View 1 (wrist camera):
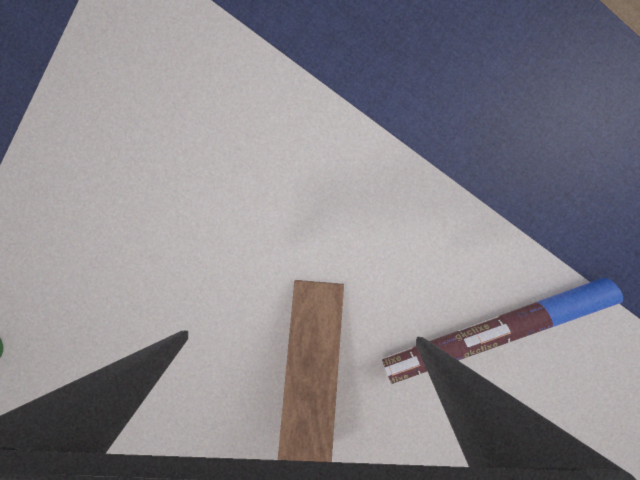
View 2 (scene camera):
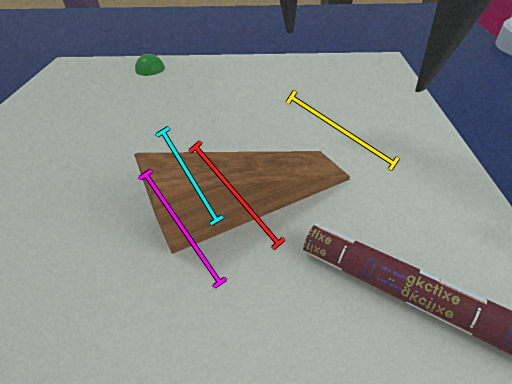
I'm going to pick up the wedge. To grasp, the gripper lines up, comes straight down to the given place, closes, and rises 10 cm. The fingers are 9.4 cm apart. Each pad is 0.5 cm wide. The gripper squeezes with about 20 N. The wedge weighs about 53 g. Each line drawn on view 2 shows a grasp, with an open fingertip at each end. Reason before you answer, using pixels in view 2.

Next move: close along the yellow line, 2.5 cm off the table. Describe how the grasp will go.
Open fingertips: (291, 97) and (393, 163)
Way in: clear.
Between the pads: nothing. They close 6.2 cm to the side of it.
Answer: The fingers miss it, and close on air.
